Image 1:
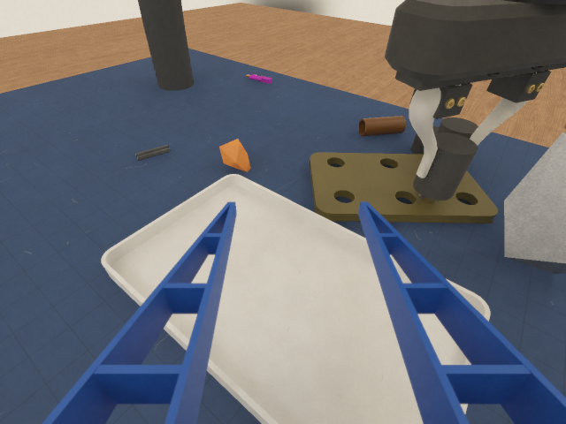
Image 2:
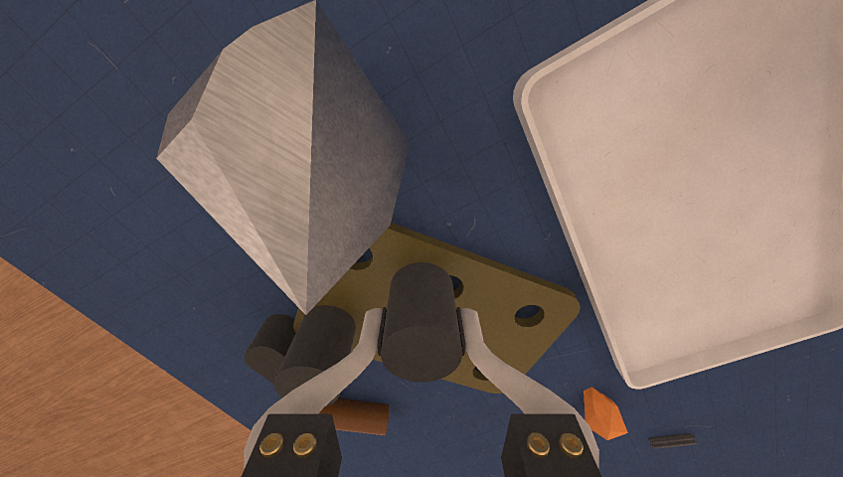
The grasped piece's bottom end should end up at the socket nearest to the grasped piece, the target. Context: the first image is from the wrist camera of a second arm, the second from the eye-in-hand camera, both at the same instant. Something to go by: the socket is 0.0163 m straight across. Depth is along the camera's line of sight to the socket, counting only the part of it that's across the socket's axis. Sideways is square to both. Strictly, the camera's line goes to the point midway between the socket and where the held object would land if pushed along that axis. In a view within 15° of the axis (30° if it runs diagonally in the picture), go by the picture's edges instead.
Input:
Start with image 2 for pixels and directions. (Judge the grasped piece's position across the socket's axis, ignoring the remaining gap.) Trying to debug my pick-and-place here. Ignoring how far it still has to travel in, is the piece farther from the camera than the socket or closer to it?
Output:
Closer

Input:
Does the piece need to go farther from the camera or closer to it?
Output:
Farther from the camera, by 10 mm.

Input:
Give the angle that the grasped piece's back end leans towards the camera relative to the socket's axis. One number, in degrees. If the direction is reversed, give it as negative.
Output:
0
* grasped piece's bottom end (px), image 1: x=428, y=198
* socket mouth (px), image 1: x=405, y=197
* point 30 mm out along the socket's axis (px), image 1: x=418, y=165
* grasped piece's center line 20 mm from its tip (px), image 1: x=437, y=177
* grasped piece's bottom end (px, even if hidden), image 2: x=421, y=276
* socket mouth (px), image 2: x=447, y=288
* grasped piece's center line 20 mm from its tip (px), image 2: x=421, y=303
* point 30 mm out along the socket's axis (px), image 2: x=452, y=331
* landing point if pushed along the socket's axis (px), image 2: x=421, y=273
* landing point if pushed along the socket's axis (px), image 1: x=427, y=200
